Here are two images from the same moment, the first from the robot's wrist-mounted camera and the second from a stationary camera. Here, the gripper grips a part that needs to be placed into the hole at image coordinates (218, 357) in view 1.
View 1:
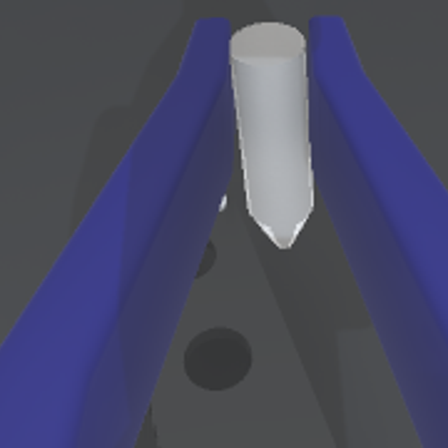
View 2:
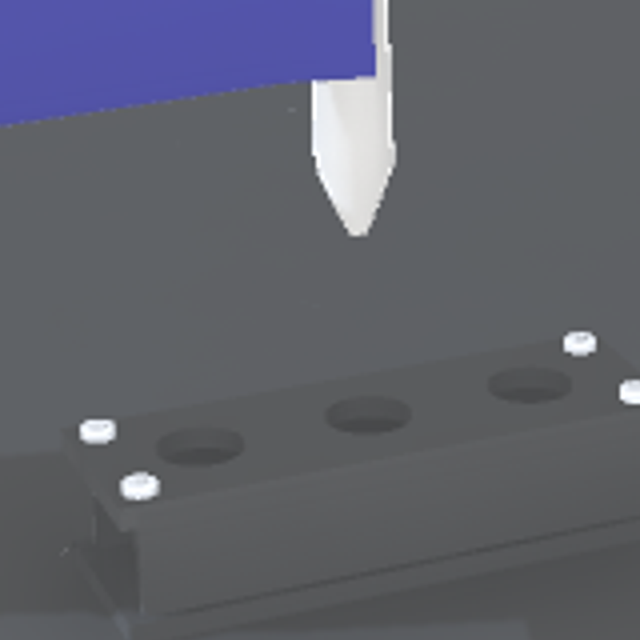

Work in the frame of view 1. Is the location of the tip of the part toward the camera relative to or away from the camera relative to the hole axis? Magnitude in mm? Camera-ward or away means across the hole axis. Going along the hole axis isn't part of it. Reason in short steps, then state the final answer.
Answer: View 1: tip at x=284, y=242, hole at x=218, y=357
View 2: tip at x=357, y=232, hole at x=368, y=414
Let g be the gap along the axis, d the offset away from view 1's camera, and s the offset to the right in view 1
s ≈ 15.9 mm
In view 1 it looks 20.2 mm out along the axis: 0.55 g + 0.83 d - 0.06 s = 20.2
In view 2 it looks 31.0 mm out along the axis: 0.91 g + 0.04 d - 0.42 s = 31.0
Solving: g = 41.5 mm, d = -2.0 mm
Answer: toward, 2.0 mm

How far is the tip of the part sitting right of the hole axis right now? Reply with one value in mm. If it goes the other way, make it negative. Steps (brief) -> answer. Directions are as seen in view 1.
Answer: Tip at x=284, y=242, hole at x=218, y=357
Gap along the axis ≈ 41.4 mm
Pushed straight in, it lands at x=284, y=360
Its miss has a component of 66.6 px right
Scale that way ≈ 4.18 px/mm
Offset = 66.6 / 4.18 = 15.9 mm
Answer: 15.9

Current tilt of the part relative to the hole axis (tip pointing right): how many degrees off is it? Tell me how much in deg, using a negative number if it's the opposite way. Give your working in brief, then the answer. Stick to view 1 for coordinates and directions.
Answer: Tip at x=284, y=242
50 mm back along its center line: x=266, y=46
If it were straight, that would be at x=282, y=45
The difference has a component of 16.1 px left
At about 5.79 px/mm, that's 16.1 / 5.79 = 2.8 mm
Its top leans asin(2.8 / 50) = 3° that way, so its tip points right
Answer: 3
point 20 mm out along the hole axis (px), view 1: x=213, y=304
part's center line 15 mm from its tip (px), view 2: x=353, y=145
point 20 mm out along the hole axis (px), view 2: x=364, y=312
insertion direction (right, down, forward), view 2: [-0.01, 0.84, 0.54]
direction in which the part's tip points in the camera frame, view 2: [0.00, 0.87, 0.49]
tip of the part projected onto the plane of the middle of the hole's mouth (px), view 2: x=367, y=452

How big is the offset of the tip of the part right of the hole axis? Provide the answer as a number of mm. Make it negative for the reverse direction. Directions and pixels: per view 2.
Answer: -0.6
